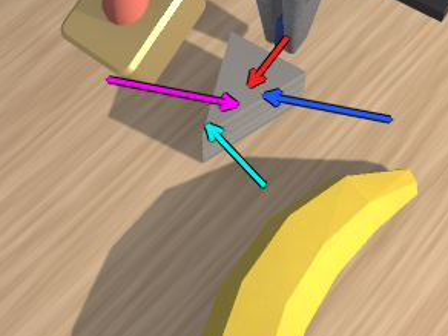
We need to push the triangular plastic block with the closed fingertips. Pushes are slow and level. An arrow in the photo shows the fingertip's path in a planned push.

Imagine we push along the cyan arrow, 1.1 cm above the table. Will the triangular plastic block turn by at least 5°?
Yes.
